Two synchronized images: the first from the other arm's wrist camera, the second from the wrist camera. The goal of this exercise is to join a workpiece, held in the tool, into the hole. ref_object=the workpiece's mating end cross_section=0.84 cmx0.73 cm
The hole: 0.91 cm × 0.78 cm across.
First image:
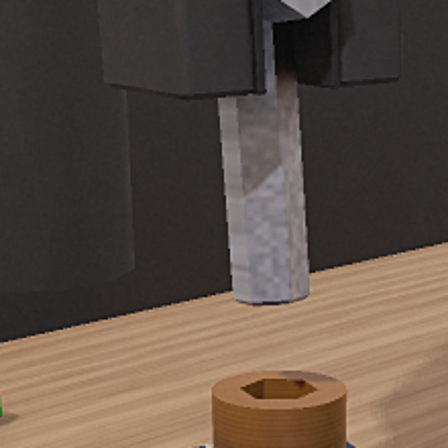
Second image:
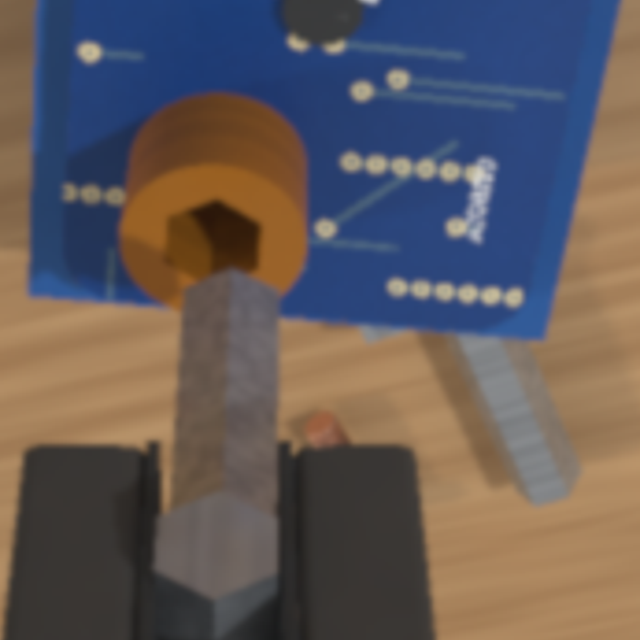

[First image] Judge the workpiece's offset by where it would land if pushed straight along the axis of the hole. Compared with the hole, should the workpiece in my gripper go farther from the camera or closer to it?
It should go farther from the camera.

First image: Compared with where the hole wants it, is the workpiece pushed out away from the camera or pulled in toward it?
Pulled in

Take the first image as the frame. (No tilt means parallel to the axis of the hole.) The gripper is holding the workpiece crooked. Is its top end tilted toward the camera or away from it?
away

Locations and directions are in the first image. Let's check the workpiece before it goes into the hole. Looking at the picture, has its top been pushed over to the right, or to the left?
Left

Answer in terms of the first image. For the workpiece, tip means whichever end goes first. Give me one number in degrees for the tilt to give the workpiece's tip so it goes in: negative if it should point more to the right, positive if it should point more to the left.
+3.1°

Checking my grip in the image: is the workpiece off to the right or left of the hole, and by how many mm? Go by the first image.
Left, 1 mm

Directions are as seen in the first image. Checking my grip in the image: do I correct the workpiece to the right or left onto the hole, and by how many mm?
Right, 1 mm

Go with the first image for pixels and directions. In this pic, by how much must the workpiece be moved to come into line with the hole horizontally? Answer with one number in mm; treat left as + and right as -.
-1 mm
